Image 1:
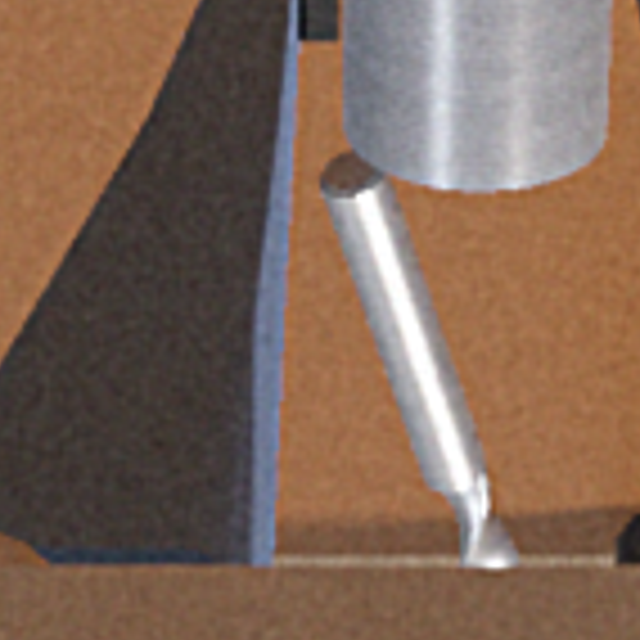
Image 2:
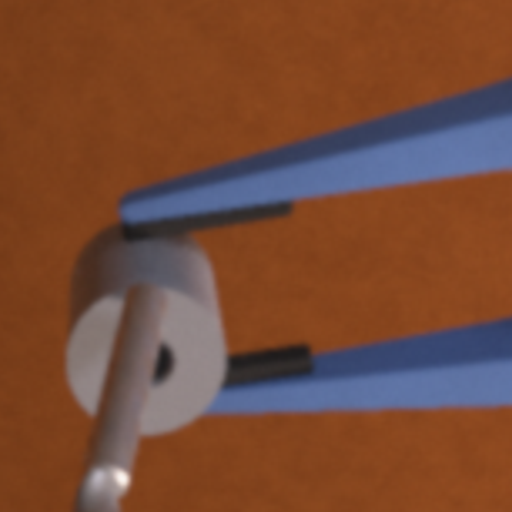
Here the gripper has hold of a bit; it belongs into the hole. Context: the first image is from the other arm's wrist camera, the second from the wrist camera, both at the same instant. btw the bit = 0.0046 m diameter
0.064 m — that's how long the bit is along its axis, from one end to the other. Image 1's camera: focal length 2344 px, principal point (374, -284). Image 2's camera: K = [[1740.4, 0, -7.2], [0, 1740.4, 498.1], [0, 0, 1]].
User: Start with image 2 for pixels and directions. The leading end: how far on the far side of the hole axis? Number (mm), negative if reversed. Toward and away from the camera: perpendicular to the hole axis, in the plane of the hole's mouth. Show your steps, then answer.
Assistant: Image 2: leading end at (147, 298), hole at (145, 362)
Image 1: leading end at (351, 168), hole at (474, 124)
Let g be the gap along the axis, d the offset away from image 2's camera, and s the offset to the right in image 2
s ≈ 0.6 mm
In image 2 it looks -6.6 mm out along the axis: 0.37 g + 0.93 d = -6.6
In image 1 it looks 3.0 mm out along the axis: 0.88 g - 0.07 d + 0.47 s = 3.0
Solving: g = 2.4 mm, d = -8.1 mm
Answer: -8.1

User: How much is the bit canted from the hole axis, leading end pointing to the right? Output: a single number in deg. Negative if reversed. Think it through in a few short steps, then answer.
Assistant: Leading end at (147, 298)
30 mm back along its center line: (100, 494)
If it were straight, that would be at (155, 415)
The difference has a component of 60.9 px to the left
At about 11.21 px/mm, that's 60.9 / 11.21 = 5.4 mm
Its tail end leans asin(5.4 / 30) = 10° that way, so its leading end points to the right
Answer: 10

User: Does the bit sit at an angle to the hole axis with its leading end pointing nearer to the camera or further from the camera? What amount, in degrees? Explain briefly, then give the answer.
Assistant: If it were straight, the bit would be seen about 20° from end-on
It's seen about 37° from end-on
Its tail end leans 37 - 20 = 17° further from the camera, so its leading end points nearer to the camera
Answer: nearer, 17°
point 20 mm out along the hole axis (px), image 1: (469, 390)
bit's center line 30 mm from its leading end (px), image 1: (459, 482)
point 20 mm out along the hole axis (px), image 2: (150, 439)
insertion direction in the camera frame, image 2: [0.06, -0.44, 0.89]
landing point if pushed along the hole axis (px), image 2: (146, 290)
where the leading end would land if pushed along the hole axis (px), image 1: (351, 134)
